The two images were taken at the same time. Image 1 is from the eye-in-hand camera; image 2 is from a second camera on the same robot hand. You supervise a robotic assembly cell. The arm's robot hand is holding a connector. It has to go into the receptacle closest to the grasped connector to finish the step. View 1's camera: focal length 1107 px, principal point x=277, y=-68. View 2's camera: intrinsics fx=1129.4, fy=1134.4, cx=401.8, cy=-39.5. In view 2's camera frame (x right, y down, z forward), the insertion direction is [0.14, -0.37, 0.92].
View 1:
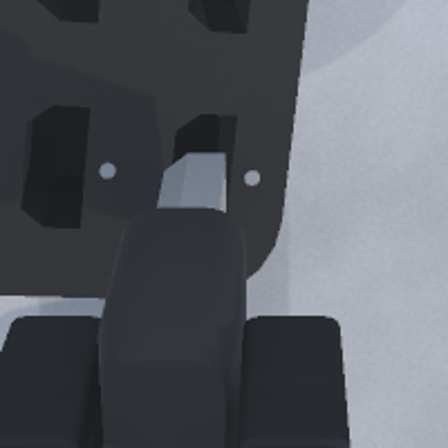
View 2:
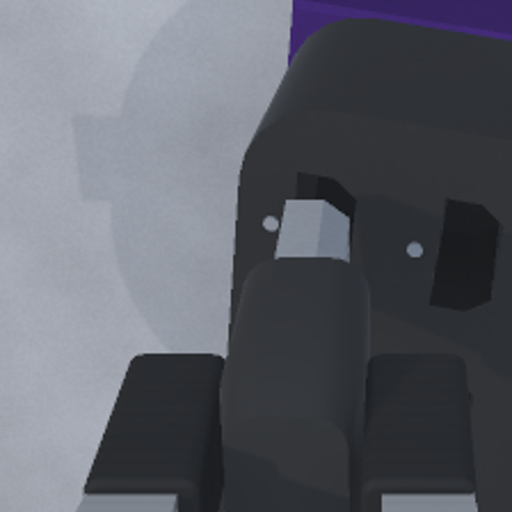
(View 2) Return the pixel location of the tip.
x=319, y=259
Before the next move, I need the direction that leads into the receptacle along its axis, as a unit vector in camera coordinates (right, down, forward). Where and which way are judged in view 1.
[-0.14, -0.19, 0.97]
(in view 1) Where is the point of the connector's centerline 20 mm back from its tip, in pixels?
x=182, y=310
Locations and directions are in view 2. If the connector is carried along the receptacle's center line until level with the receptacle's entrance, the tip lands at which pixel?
x=331, y=222
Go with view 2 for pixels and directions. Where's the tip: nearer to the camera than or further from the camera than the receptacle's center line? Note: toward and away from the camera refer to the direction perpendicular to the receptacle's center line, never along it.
nearer
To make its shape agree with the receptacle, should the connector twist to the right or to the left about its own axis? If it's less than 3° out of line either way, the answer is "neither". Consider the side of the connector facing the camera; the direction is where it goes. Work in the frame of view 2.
right
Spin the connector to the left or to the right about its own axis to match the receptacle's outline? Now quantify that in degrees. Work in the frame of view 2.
7° right
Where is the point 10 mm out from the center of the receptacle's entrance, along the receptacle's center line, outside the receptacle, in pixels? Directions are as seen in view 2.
x=305, y=281
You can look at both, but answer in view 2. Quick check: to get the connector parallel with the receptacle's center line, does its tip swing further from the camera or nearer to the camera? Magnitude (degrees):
8° nearer
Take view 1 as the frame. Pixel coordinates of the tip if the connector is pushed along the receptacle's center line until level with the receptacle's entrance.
x=192, y=185
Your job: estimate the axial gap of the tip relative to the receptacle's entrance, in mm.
7.6
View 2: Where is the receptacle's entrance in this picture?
x=322, y=231
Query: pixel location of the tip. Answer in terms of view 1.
x=196, y=211
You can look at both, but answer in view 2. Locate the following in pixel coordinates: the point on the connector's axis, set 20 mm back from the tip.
x=305, y=362
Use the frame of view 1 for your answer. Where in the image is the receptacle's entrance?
x=201, y=174
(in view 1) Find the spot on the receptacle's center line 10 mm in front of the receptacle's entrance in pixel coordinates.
x=207, y=207
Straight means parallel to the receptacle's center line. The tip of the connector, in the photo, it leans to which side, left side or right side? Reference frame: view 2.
left
